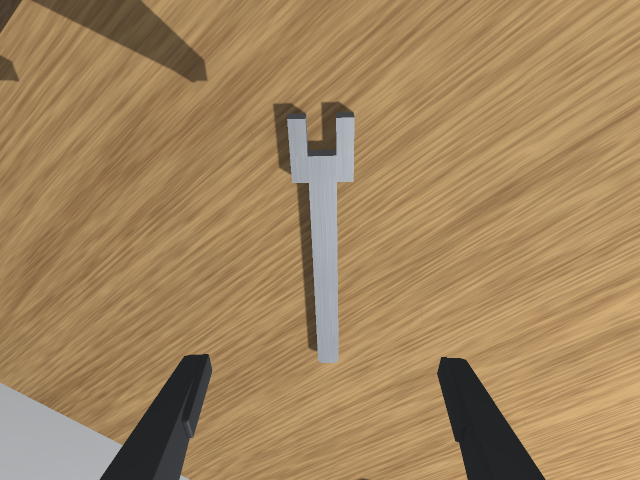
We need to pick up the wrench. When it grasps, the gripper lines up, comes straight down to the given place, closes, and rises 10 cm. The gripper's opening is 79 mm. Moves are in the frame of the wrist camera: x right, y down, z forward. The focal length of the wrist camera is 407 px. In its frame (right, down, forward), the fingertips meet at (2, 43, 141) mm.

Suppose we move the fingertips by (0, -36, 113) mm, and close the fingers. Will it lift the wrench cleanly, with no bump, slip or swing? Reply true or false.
true

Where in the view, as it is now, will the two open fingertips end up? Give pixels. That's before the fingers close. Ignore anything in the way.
(259, 250) and (385, 251)

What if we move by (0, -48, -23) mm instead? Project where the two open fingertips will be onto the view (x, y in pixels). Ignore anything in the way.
(190, 220) and (461, 223)

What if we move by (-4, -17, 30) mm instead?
(221, 300) and (408, 302)
